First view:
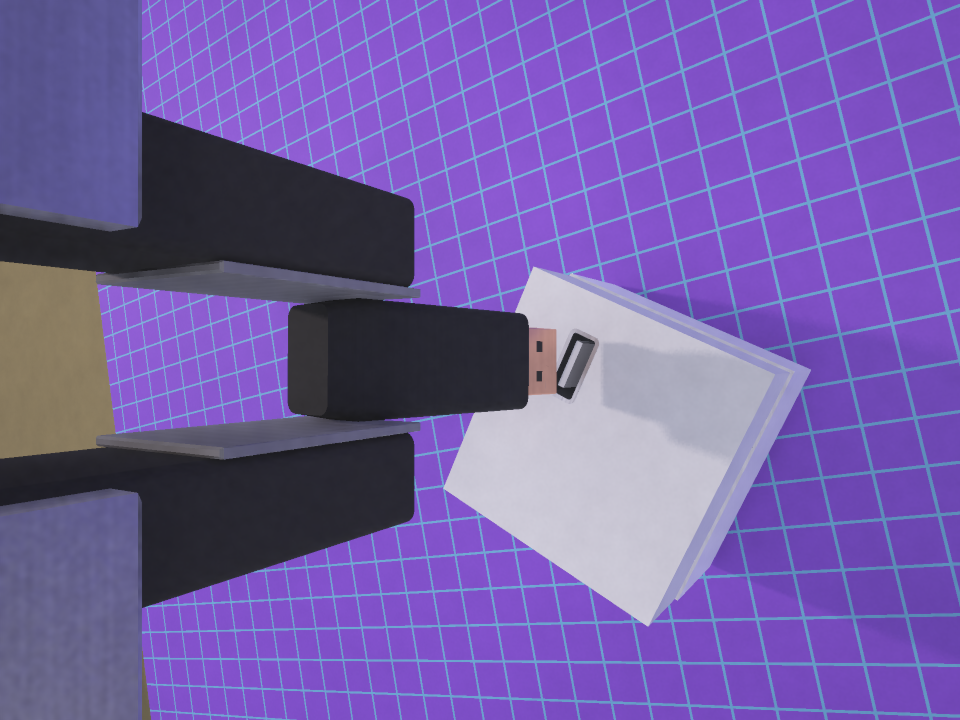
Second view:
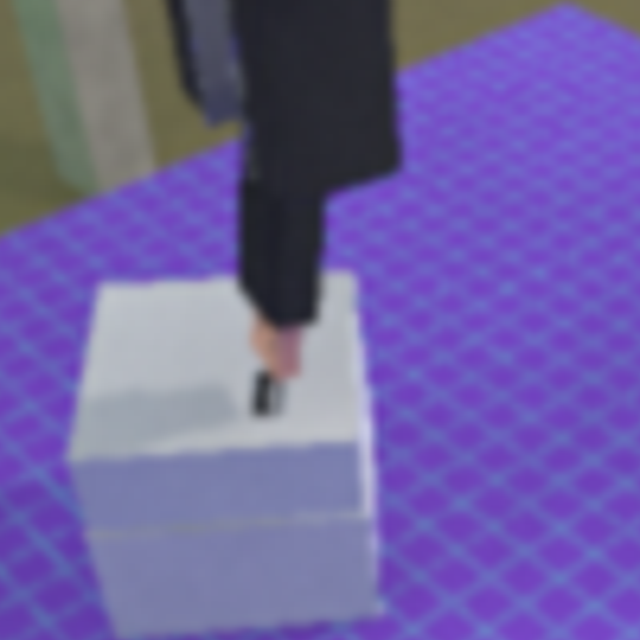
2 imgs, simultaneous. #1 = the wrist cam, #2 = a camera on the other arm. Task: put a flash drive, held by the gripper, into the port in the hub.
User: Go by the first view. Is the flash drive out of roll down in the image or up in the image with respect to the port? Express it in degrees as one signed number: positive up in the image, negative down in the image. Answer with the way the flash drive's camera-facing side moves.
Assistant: 25
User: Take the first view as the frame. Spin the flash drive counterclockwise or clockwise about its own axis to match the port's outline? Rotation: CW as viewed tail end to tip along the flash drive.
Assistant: clockwise
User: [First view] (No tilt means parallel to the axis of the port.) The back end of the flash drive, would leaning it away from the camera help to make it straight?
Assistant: No
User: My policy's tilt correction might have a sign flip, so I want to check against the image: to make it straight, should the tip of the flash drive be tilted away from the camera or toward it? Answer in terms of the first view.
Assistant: The tip should be tilted away from the camera.
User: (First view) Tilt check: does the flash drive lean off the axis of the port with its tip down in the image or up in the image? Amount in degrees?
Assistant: 0°
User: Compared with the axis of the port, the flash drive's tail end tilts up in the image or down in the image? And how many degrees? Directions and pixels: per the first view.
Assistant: 0°
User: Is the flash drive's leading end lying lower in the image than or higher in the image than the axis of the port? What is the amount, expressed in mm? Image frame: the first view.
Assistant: higher, 1.0 mm
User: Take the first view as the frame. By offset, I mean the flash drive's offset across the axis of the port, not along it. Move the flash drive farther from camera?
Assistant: No
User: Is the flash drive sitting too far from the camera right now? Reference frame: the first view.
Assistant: Yes
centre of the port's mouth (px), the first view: (572, 366)
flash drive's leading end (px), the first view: (547, 361)
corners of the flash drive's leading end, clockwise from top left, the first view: (537, 329), (557, 329), (557, 394), (537, 393)
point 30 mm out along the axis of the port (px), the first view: (495, 367)
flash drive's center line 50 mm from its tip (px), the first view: (331, 359)
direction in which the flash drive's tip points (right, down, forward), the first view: [0.65, 0.01, 0.76]
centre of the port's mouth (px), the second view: (268, 393)
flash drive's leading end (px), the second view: (275, 361)
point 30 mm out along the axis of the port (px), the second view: (246, 257)
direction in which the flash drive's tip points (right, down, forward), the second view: [-0.16, 0.78, 0.60]
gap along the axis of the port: 7.3 mm
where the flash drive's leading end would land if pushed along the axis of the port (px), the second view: (280, 392)
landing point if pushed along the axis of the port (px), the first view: (563, 361)
